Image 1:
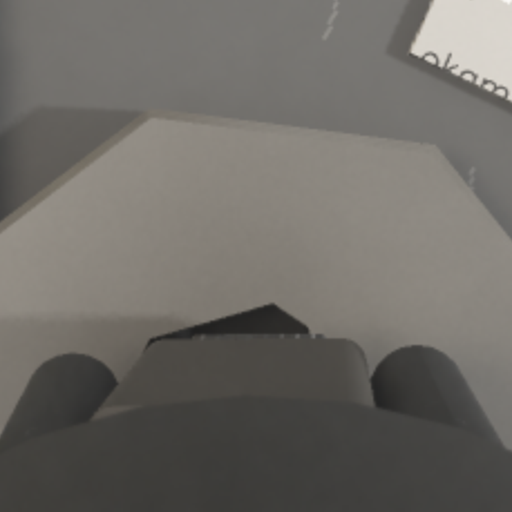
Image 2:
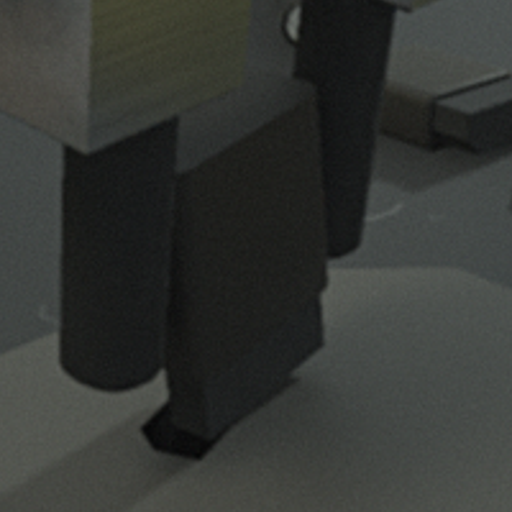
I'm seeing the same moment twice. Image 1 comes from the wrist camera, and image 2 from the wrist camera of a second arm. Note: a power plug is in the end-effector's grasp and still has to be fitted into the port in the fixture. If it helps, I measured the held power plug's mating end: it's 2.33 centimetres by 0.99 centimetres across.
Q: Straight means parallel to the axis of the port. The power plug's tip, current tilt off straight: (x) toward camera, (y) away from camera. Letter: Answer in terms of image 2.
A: y
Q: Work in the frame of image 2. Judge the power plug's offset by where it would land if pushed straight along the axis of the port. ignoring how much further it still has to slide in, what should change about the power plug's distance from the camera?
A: make it closer
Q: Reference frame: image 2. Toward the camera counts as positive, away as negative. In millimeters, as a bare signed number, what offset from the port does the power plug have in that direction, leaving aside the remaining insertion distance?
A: -2.7
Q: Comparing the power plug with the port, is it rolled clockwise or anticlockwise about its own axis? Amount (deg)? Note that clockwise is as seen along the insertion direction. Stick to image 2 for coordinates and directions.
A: 14° clockwise
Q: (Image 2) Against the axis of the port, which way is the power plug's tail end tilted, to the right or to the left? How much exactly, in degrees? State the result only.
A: 3° left
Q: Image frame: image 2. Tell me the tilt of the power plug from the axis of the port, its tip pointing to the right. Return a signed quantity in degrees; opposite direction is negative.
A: 3
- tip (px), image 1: (260, 374)
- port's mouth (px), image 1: (221, 361)
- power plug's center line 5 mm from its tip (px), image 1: (257, 384)
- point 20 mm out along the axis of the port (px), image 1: (222, 399)
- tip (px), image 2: (239, 380)
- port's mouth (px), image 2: (207, 403)
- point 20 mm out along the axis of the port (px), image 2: (199, 261)
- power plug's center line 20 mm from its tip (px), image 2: (225, 247)
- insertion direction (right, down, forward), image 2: [0.00, 0.91, 0.41]
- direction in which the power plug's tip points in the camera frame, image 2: [0.04, 0.86, 0.51]
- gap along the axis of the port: 0.15 cm
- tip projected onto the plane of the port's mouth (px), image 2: (240, 390)
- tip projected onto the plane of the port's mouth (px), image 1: (259, 371)
